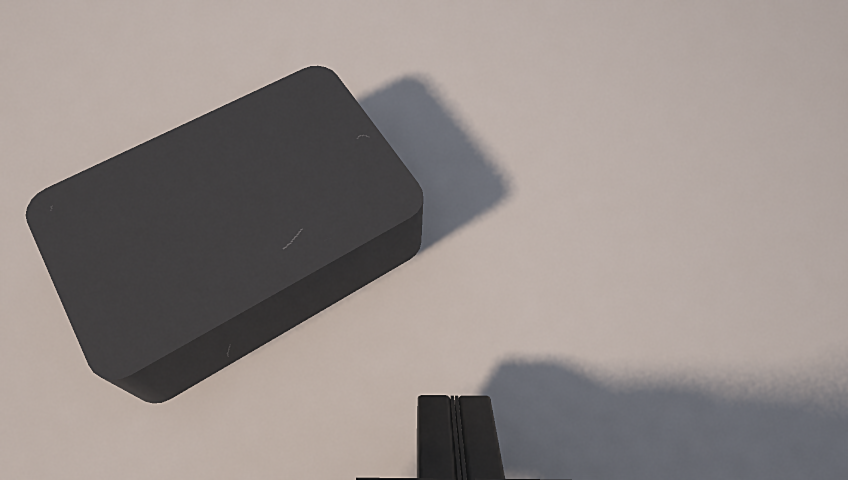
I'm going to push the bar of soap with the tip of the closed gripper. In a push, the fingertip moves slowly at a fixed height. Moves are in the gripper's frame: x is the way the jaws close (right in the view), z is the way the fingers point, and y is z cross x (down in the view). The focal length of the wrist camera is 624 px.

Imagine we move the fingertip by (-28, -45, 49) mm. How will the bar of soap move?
It slides, and turns counterclockwise by about 30° (seen from above).
